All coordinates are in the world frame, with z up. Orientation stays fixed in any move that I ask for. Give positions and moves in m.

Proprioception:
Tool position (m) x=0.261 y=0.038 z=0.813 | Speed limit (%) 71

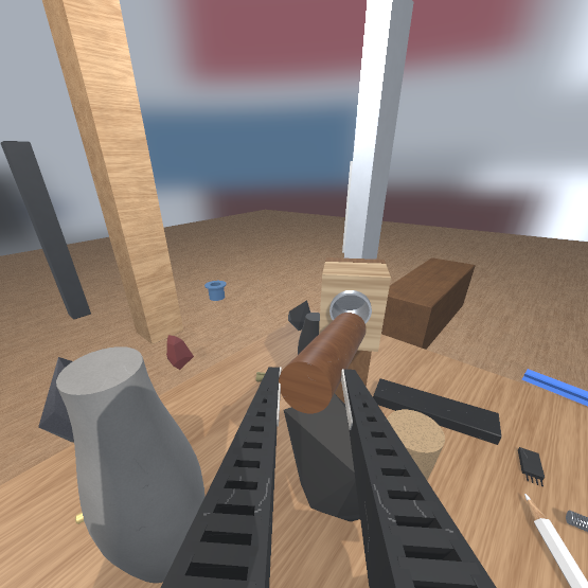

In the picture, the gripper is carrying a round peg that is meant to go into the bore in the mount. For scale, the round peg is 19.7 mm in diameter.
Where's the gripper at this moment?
x=0.261 y=0.038 z=0.813
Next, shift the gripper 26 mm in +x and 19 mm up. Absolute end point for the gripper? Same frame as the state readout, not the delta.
x=0.287 y=0.038 z=0.832
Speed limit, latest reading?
71%
